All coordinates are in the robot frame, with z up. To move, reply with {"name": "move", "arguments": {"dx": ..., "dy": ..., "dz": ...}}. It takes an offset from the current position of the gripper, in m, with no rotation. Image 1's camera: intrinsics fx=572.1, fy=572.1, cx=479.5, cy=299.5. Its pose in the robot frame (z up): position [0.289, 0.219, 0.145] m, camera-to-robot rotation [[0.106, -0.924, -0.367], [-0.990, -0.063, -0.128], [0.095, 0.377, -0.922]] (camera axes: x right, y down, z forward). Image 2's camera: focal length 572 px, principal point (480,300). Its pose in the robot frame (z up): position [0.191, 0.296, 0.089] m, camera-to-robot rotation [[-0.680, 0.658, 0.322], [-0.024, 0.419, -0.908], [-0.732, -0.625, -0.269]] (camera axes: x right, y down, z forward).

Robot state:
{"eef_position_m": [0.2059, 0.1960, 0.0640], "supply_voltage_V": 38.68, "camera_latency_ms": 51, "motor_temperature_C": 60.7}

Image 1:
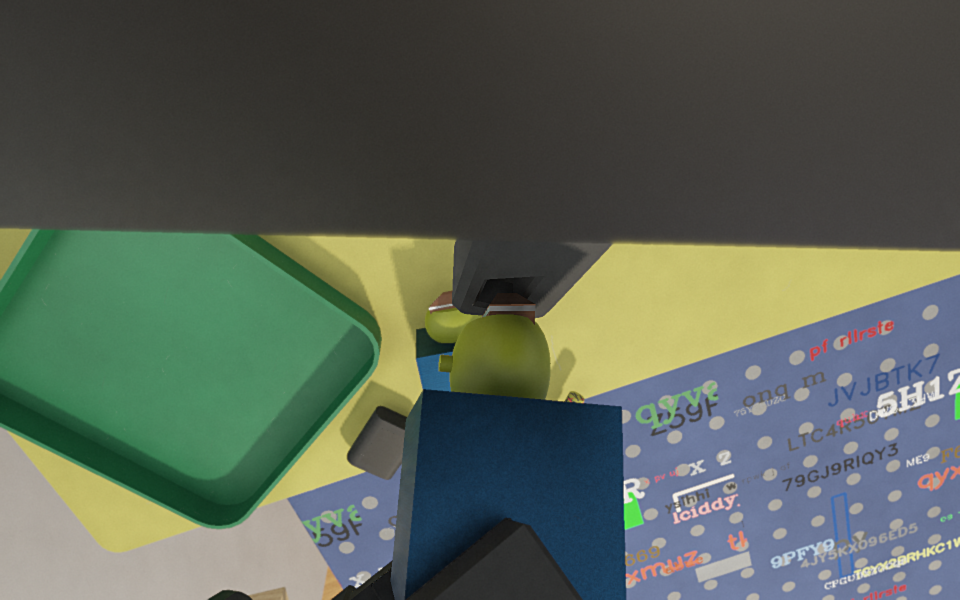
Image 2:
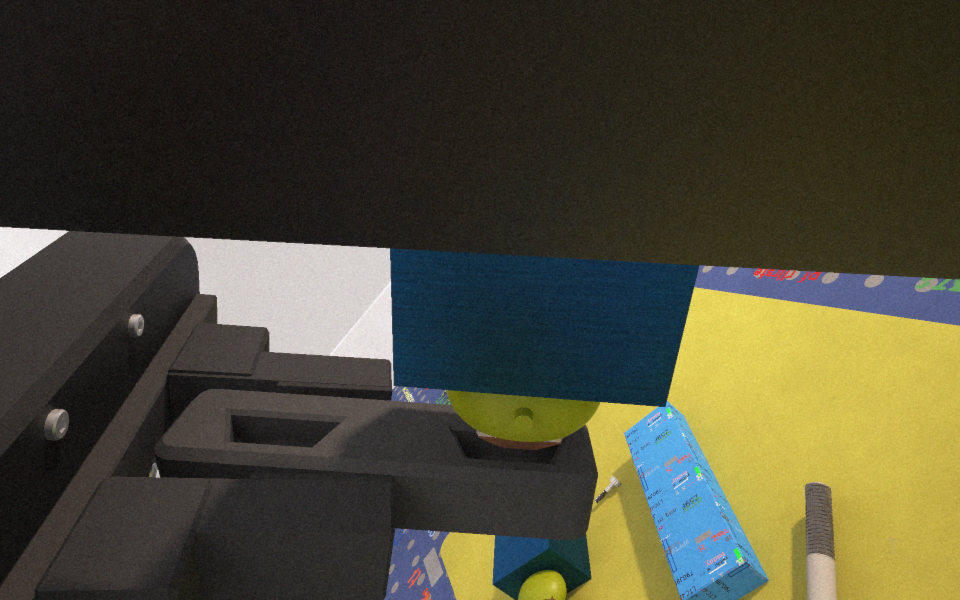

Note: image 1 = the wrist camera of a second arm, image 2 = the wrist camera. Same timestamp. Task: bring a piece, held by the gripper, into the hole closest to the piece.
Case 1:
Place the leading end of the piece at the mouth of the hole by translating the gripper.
{"name": "move", "arguments": {"dx": 0.0014, "dy": 0.0001, "dz": 0.0013}}
